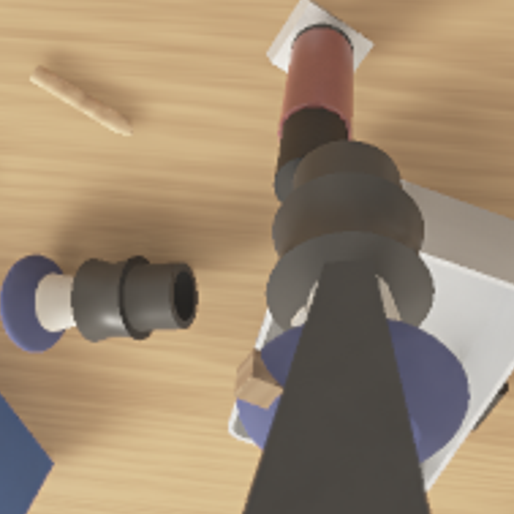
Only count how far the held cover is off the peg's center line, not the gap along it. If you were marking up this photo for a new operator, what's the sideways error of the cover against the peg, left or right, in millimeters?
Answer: Right, 10.3 mm
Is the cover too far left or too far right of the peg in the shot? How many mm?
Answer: Right, 10.3 mm
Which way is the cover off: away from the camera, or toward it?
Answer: toward
